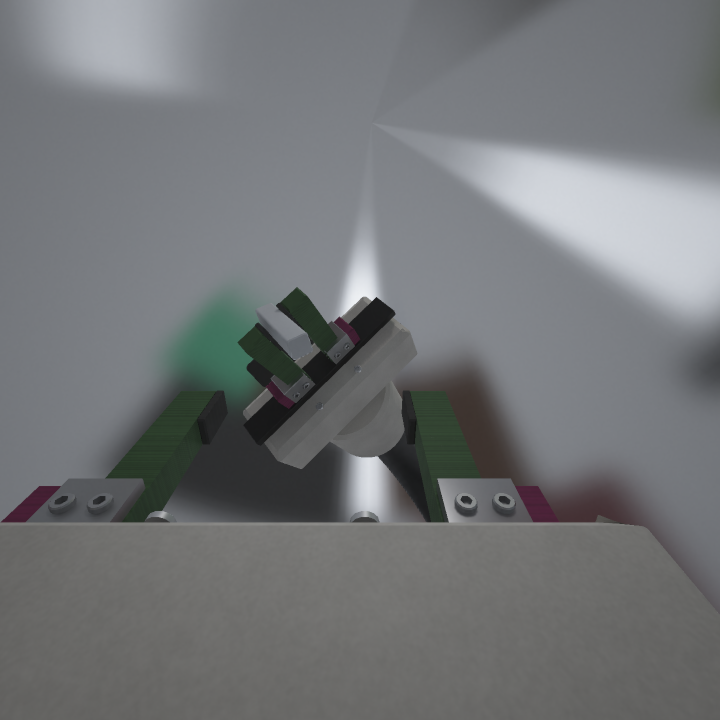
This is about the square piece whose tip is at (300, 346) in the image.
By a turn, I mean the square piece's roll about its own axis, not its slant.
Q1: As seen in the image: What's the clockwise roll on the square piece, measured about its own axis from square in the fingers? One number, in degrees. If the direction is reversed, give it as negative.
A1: 21
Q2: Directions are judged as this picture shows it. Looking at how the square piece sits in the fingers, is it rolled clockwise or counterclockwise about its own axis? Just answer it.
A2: clockwise
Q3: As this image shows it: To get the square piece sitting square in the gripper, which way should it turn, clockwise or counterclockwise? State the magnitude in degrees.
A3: 21° counterclockwise
